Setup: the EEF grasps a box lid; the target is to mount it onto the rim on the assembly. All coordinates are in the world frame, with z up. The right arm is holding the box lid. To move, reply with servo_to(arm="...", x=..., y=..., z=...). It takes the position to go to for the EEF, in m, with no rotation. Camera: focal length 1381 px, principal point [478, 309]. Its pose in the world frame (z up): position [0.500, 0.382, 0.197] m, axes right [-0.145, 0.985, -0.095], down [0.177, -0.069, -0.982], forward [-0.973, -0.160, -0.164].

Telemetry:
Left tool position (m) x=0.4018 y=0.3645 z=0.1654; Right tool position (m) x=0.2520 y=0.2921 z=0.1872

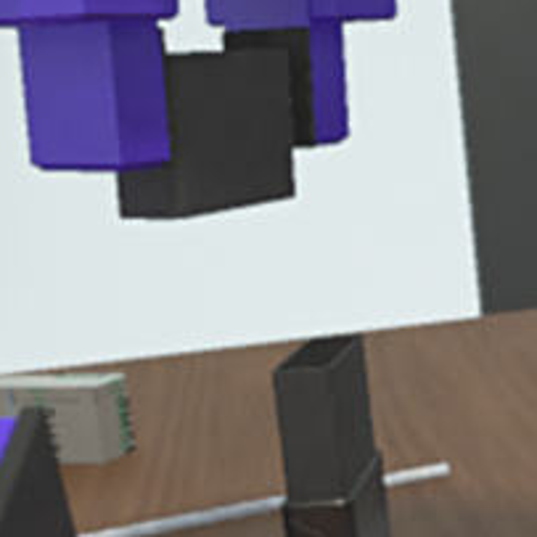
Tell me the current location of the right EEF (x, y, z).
x=0.2520 y=0.2921 z=0.1872
